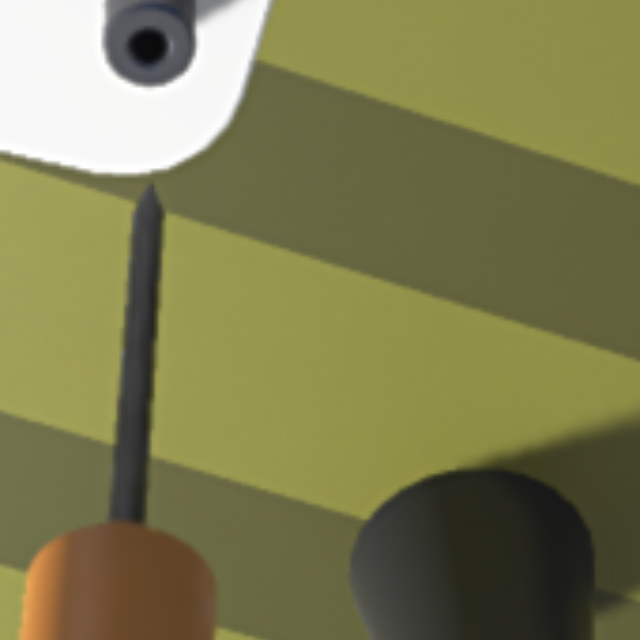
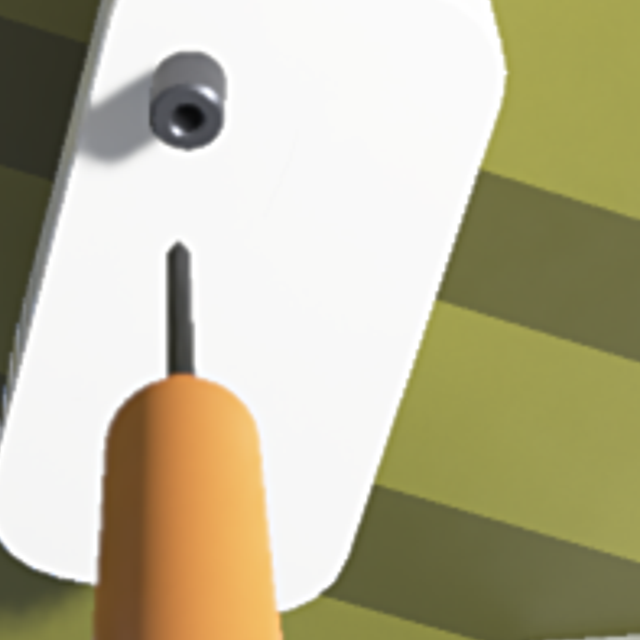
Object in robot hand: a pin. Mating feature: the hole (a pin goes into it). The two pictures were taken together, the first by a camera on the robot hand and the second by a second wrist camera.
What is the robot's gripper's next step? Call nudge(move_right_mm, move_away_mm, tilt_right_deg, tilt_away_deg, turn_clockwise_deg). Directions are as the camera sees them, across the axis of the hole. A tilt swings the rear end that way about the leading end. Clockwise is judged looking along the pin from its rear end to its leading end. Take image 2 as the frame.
nudge(0.0, 0.1, -2, 10, 0)
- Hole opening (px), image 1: [149, 47]
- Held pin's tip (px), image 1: [150, 184]
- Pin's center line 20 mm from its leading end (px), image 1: [134, 416]
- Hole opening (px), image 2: [187, 119]
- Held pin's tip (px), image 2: [178, 241]
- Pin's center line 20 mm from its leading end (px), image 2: [180, 358]
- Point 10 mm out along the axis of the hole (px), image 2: [182, 180]
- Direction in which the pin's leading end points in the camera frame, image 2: [-0.05, -0.17, 0.98]
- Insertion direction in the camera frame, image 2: [-0.01, -0.34, 0.94]
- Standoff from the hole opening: 19.2 mm
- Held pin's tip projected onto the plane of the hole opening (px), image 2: [187, 118]
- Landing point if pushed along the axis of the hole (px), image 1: [149, 48]
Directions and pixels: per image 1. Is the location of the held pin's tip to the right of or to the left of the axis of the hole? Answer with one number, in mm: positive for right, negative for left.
0.0
